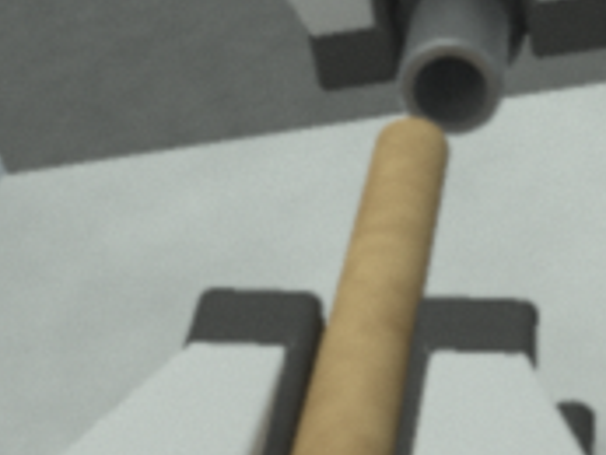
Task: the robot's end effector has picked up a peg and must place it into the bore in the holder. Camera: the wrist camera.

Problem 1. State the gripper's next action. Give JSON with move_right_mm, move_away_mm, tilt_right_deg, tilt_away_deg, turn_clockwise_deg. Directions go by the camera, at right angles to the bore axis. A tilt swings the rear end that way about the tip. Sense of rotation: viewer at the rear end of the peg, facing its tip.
{"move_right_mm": 1.9, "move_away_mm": -1.5, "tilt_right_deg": 0, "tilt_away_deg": -7, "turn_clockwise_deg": 0}
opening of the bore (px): (450, 89)
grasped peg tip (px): (412, 149)
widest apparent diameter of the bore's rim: 76 px
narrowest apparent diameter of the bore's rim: 69 px
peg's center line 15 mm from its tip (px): (383, 279)
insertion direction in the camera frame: [-0.05, -0.41, 0.91]
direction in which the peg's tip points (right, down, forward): [-0.01, -0.53, 0.85]
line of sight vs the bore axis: 23.7°
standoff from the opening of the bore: 8.4 mm
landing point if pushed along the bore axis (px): (422, 102)
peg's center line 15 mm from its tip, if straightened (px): (390, 254)
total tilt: 7.5°
